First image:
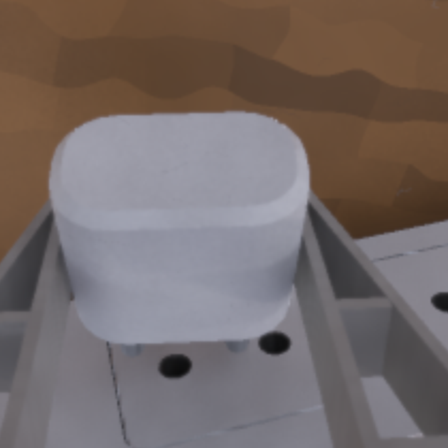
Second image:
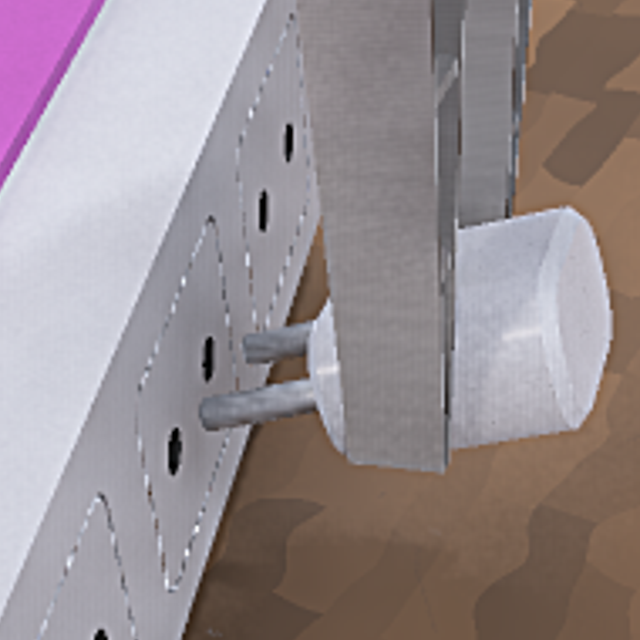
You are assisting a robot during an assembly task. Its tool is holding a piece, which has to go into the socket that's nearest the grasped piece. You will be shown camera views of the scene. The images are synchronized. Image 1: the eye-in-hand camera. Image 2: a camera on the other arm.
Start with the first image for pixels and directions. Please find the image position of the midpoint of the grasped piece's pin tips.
(185, 345)
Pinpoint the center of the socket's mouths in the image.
(225, 354)
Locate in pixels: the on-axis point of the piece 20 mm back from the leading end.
(183, 284)
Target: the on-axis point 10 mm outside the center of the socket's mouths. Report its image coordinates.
(222, 313)
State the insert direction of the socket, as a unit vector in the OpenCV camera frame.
[0.07, 0.86, 0.50]
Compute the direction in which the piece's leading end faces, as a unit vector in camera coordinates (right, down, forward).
[0.00, 0.69, 0.73]
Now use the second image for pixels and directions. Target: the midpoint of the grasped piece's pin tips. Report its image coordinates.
(226, 382)
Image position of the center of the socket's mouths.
(192, 404)
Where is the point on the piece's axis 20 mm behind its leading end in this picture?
(364, 355)
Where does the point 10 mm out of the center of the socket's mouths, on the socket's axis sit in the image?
(266, 409)
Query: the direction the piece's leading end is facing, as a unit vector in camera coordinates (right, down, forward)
[-0.93, 0.11, 0.36]
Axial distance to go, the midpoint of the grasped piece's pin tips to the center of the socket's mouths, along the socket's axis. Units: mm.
3 mm
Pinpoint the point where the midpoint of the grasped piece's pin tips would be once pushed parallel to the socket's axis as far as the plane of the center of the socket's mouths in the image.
(205, 380)
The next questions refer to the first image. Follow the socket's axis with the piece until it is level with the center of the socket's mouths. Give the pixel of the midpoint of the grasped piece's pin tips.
(186, 356)
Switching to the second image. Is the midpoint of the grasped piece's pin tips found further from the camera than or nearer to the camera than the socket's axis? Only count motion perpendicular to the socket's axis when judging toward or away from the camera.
further
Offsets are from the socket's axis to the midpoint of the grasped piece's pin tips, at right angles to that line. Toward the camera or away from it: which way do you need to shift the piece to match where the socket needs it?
Toward
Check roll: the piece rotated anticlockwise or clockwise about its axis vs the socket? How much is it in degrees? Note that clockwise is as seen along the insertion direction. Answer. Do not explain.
11.8 degrees clockwise
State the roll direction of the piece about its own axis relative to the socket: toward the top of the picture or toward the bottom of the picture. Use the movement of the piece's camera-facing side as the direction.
up
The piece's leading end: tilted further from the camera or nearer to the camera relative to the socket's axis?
further
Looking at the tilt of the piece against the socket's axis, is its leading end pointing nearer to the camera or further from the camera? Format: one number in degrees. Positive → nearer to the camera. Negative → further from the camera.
-11.3
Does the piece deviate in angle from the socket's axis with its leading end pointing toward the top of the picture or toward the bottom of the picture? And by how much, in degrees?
13.3 degrees down
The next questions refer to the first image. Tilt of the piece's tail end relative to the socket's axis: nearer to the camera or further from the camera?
nearer
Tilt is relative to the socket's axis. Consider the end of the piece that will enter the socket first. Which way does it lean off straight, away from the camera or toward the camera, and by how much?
Away from the camera, 17.1°
